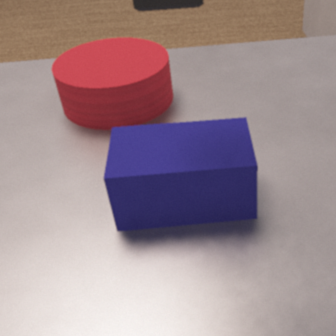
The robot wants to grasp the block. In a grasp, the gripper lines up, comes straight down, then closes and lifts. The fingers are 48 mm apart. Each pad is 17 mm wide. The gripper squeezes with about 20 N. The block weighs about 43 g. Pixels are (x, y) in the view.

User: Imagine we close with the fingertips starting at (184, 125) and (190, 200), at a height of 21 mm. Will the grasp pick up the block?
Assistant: Yes
